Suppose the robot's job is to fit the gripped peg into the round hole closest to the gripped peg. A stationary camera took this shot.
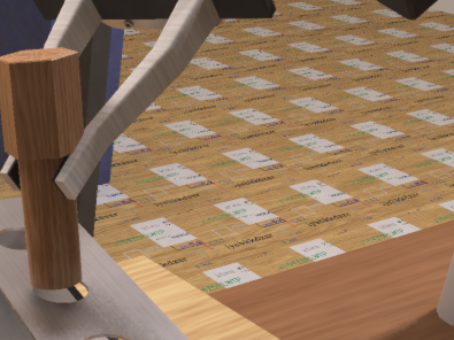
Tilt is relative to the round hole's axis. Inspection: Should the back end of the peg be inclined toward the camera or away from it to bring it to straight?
The back end should be inclined 6.6° toward the camera.
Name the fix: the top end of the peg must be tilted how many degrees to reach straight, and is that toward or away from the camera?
6.6 degrees toward the camera
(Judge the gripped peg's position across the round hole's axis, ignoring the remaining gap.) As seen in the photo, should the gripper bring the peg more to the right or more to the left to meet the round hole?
It should bring it more to the right.
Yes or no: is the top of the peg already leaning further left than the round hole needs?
yes
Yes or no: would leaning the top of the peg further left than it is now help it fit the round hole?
no
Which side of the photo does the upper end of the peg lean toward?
The left.
